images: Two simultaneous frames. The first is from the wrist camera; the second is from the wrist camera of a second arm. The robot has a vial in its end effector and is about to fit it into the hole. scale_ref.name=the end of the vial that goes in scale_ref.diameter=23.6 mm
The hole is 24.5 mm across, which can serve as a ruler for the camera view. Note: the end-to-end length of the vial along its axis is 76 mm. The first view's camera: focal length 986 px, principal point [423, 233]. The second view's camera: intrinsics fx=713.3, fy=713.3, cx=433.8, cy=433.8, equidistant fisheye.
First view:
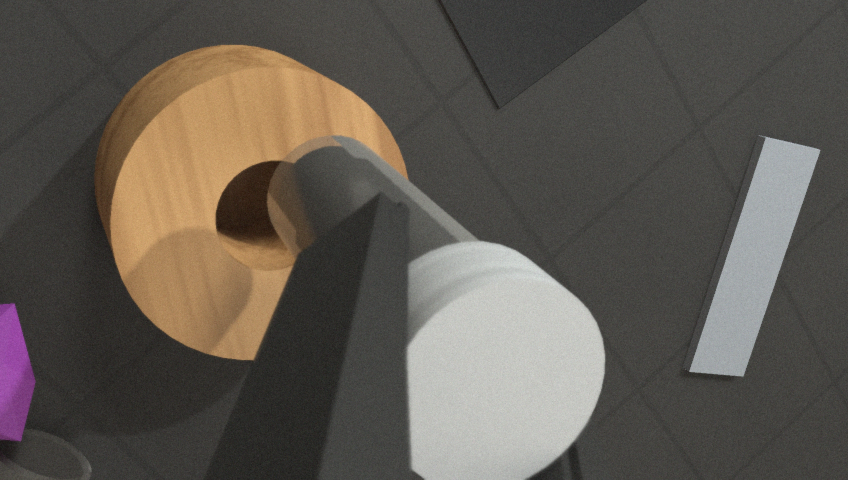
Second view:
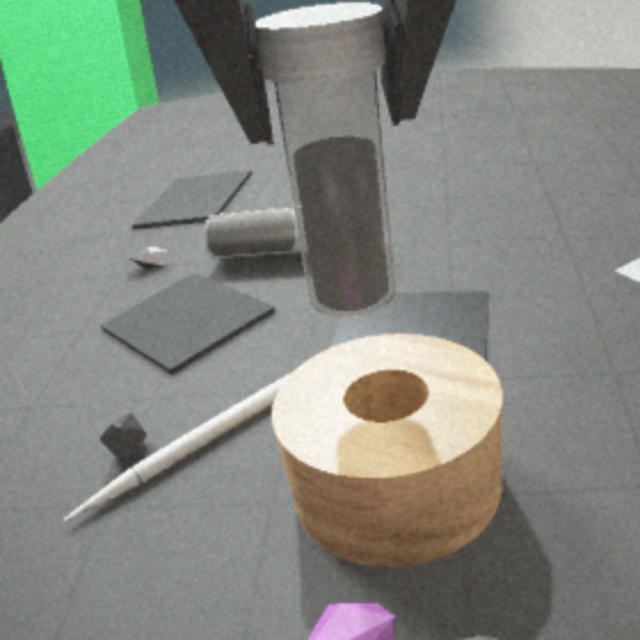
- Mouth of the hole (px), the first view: [273, 216]
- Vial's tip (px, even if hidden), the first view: [328, 195]
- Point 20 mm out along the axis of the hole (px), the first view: [298, 245]
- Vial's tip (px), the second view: [352, 295]
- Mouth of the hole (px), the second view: [386, 394]
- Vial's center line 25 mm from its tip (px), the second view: [341, 213]
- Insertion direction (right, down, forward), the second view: [0.06, 0.76, 0.65]
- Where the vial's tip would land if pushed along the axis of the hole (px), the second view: [364, 374]
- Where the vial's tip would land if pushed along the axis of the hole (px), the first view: [290, 161]

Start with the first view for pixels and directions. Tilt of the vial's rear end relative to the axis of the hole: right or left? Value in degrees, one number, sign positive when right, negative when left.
-2

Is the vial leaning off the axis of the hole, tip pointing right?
Yes

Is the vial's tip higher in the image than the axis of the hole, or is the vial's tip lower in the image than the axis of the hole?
Higher

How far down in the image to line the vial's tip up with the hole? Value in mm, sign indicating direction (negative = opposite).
+11.6

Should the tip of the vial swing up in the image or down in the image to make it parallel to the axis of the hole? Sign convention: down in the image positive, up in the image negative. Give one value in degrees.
+2
